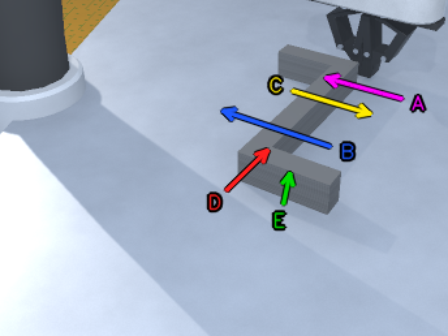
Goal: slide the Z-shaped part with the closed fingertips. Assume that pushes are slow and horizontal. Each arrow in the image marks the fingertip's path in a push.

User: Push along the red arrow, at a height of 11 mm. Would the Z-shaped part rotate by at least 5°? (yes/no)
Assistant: no
